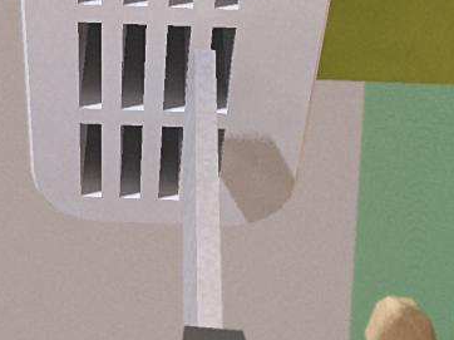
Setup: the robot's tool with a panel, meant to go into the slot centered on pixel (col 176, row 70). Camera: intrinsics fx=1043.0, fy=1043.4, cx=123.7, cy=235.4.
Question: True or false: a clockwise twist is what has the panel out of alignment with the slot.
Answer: True
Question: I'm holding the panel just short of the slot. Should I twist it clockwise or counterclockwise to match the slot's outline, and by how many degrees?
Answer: Counterclockwise, 3 degrees.
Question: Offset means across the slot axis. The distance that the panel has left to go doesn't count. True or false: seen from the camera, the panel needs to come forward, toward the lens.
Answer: True
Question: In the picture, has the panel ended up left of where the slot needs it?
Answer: No
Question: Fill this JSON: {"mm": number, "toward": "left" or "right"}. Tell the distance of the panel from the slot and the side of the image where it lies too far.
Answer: {"mm": 4, "toward": "right"}
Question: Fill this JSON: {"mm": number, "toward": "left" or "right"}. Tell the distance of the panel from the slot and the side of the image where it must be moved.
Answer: {"mm": 4, "toward": "left"}
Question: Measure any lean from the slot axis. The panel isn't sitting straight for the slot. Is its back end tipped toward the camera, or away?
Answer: Away
